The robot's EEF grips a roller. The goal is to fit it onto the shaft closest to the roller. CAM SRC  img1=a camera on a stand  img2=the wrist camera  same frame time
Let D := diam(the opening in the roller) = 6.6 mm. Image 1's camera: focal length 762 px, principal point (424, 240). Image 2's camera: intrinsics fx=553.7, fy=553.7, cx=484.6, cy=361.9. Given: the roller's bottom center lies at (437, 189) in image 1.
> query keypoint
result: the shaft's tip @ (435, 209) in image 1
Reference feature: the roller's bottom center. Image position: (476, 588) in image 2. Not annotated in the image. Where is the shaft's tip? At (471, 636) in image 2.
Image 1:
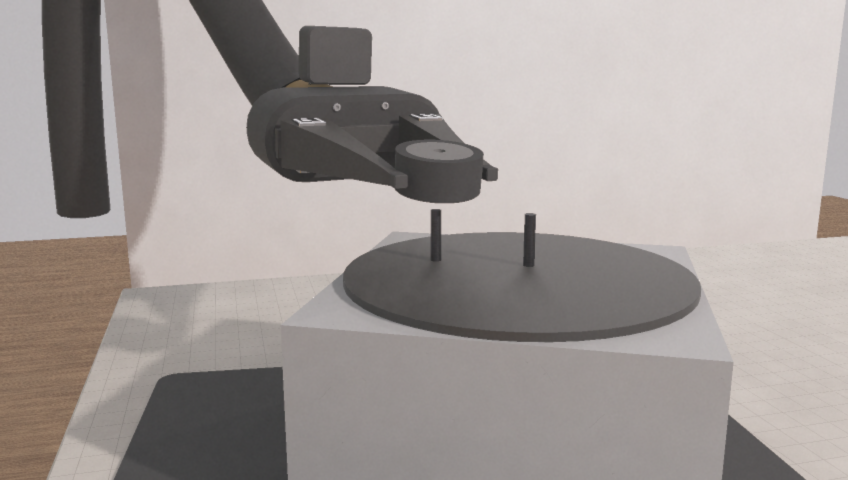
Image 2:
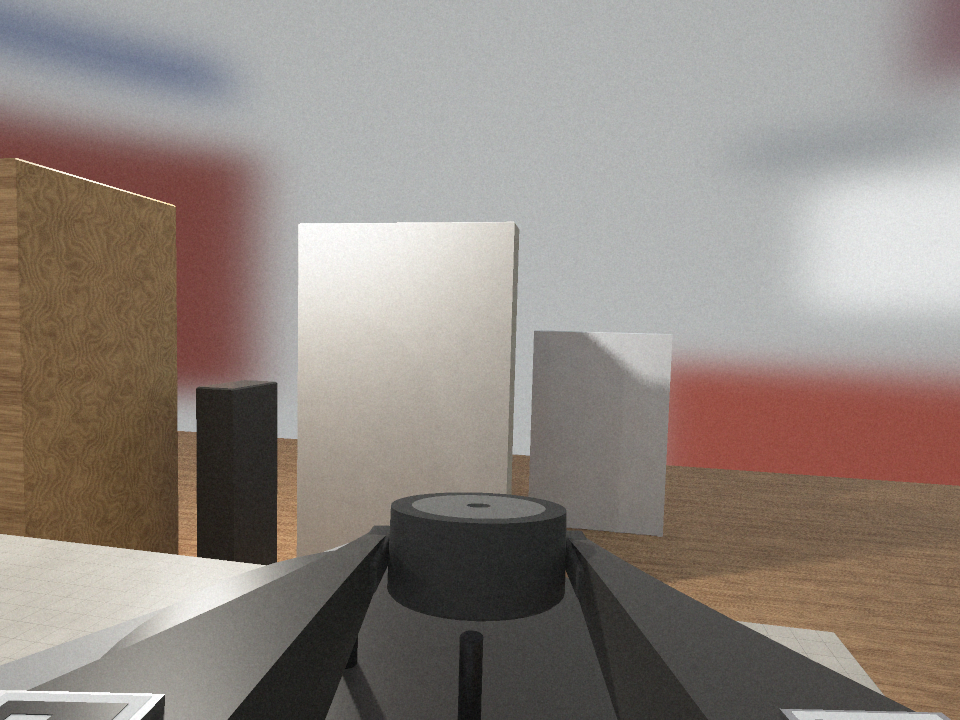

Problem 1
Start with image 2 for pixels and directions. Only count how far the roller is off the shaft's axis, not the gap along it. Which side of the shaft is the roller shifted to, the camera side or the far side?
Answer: The far side, 2.9 mm.
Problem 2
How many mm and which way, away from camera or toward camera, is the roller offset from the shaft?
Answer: 2.9 mm away from the camera.
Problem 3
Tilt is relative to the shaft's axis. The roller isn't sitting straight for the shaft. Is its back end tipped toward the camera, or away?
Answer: Away
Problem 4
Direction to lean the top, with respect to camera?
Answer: Toward the camera.
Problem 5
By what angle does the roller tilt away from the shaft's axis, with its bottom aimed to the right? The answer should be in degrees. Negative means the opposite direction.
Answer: 0
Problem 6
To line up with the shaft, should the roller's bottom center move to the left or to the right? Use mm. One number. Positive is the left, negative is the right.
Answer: +0.9
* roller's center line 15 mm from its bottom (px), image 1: (438, 163)
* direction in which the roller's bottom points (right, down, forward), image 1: [-0.06, 0.93, 0.37]
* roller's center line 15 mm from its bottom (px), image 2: (478, 531)
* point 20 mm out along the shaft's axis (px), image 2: (473, 563)
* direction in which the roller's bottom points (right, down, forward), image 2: [-0.03, 1.00, -0.09]
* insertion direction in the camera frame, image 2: [-0.03, 1.00, 0.06]
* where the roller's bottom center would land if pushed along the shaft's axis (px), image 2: (474, 631)
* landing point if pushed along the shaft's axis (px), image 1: (436, 211)
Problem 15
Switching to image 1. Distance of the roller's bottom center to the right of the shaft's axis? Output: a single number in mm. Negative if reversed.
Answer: +0.5
